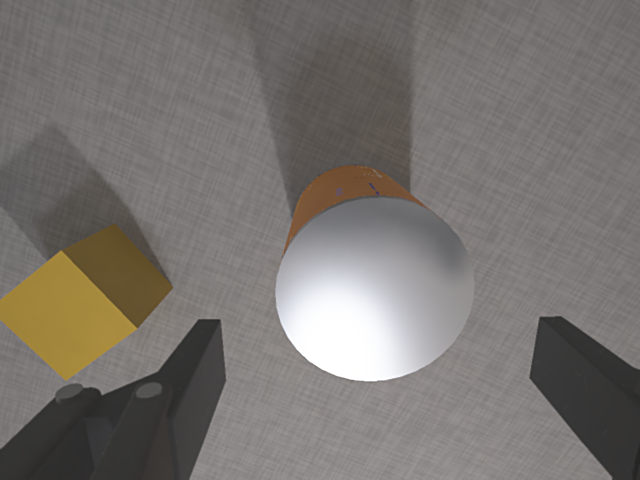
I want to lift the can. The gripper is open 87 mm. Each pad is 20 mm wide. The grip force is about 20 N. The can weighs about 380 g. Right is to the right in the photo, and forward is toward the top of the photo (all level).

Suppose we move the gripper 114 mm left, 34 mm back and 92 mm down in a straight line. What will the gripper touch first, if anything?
The can
